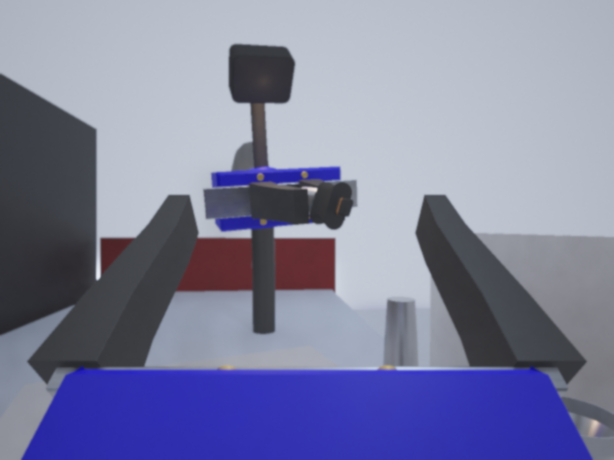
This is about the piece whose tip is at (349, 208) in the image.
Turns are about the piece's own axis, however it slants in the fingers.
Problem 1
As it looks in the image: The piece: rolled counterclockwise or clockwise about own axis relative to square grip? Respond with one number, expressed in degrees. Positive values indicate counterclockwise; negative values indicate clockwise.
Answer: -20

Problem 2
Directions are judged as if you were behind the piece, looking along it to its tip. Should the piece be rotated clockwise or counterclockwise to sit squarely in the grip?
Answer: Clockwise

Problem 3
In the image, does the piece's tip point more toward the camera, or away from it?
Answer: Toward
